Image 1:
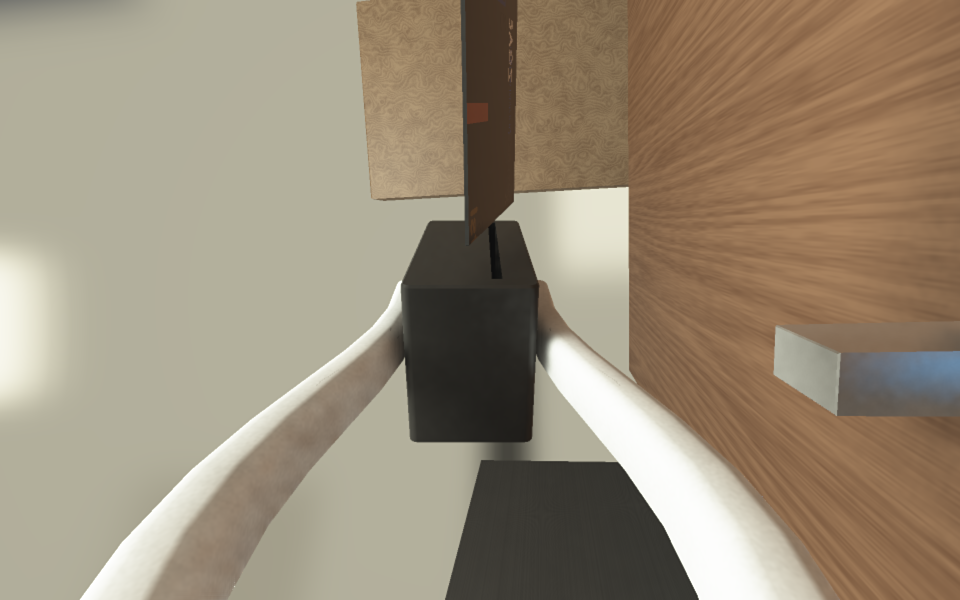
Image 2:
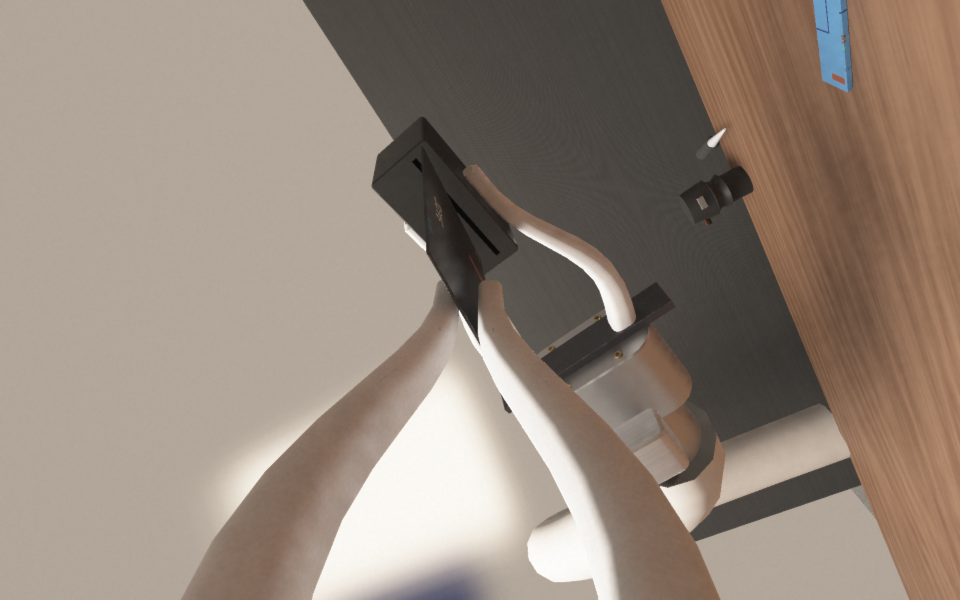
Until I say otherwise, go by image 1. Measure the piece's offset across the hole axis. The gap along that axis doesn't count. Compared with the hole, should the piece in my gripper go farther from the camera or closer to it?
It should go closer to the camera.
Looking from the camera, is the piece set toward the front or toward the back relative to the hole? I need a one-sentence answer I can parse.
It is set toward the back.
